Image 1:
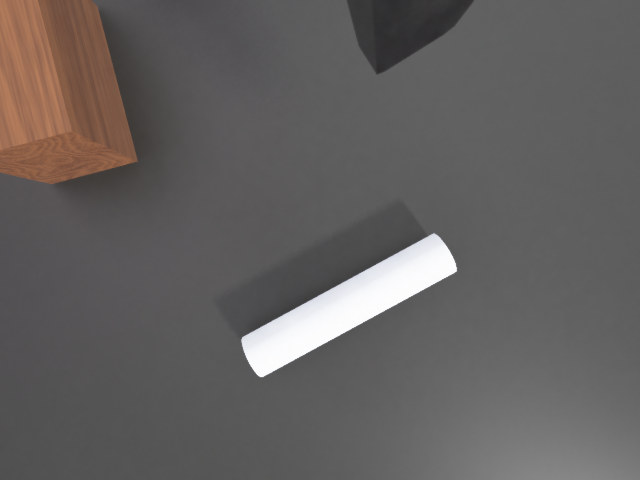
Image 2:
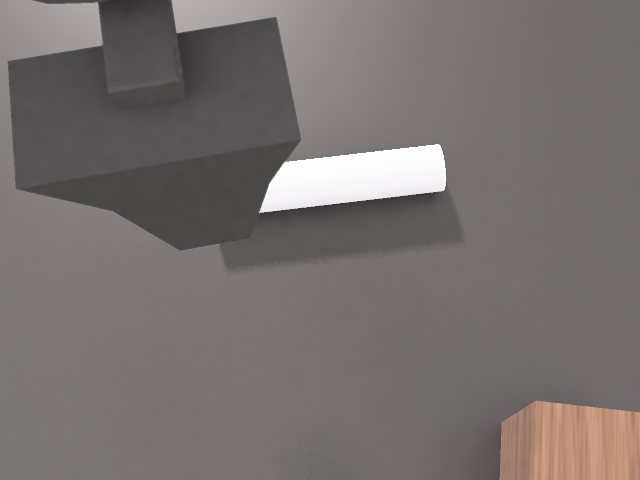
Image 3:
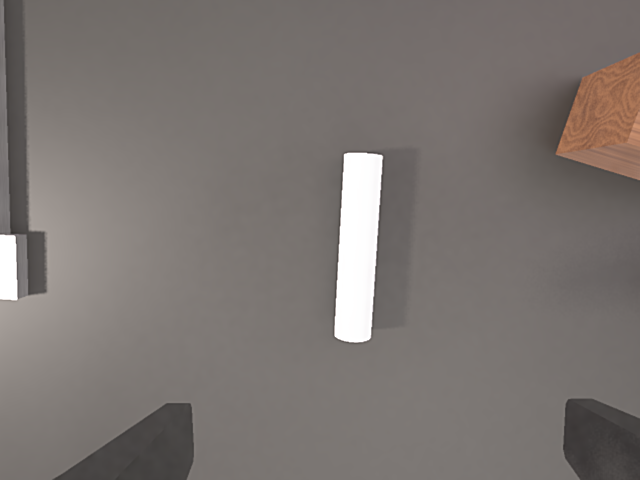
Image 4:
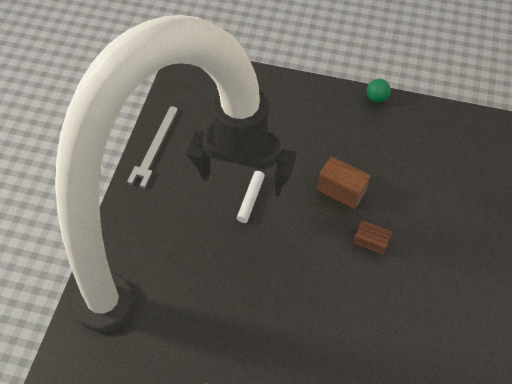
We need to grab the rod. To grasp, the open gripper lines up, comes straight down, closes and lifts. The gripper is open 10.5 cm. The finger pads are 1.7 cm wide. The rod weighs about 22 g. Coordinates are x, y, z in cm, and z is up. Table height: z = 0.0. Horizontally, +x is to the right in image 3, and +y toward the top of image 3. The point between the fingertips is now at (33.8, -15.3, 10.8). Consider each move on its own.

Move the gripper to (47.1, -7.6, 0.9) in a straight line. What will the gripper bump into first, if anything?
The block

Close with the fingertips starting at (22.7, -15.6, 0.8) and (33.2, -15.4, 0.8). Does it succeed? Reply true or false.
false

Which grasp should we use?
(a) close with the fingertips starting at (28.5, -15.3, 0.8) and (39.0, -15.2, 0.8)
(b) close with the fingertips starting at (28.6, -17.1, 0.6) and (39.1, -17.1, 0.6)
(a)

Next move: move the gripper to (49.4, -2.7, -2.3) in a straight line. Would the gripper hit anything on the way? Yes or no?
Yes

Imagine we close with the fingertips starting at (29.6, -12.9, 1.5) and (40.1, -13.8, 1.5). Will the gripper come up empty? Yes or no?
Yes

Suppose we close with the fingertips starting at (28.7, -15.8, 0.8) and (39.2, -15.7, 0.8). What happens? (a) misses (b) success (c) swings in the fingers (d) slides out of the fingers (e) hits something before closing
b

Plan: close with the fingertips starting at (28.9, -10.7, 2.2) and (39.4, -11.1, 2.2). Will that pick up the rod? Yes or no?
No

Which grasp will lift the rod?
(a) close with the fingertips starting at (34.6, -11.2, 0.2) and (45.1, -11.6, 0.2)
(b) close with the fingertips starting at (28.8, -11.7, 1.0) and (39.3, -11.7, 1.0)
(b)

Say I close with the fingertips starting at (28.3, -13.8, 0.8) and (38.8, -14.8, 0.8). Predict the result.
It's held firmly, and lifts cleanly.

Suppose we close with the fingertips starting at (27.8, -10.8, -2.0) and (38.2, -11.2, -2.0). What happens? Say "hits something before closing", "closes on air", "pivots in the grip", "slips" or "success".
hits something before closing

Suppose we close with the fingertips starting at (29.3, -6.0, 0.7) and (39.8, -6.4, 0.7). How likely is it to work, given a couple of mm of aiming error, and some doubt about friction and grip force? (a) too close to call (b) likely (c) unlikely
a
